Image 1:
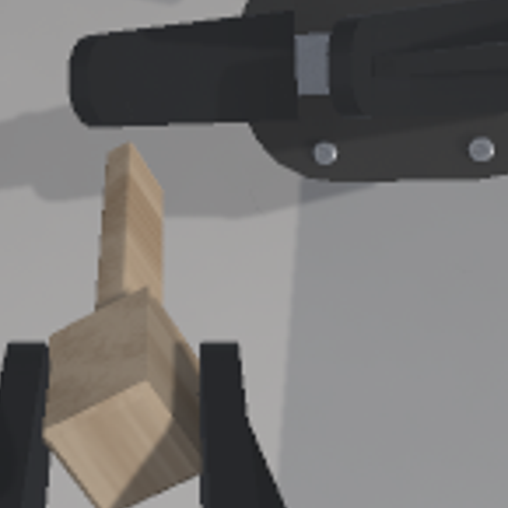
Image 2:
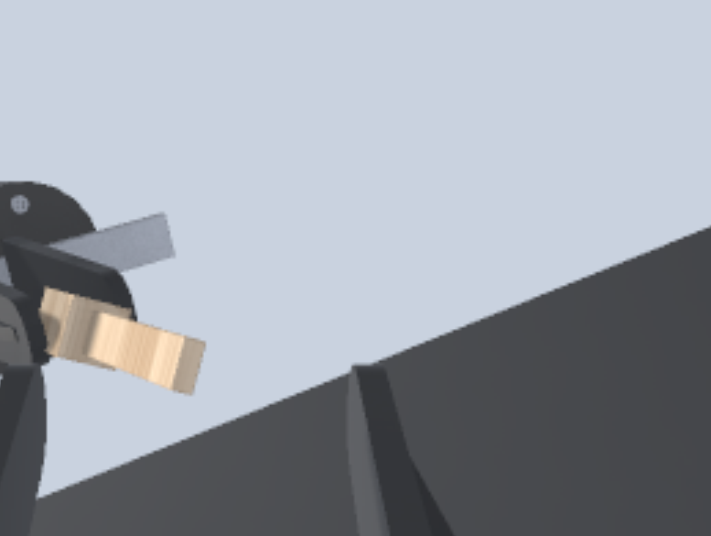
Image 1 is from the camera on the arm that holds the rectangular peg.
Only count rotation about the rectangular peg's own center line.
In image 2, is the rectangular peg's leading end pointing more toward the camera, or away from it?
Toward

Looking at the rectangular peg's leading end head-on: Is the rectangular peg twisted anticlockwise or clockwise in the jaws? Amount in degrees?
30° clockwise

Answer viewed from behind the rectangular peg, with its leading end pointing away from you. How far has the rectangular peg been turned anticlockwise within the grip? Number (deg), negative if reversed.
+30

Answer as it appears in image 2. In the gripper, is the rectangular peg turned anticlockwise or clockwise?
Clockwise
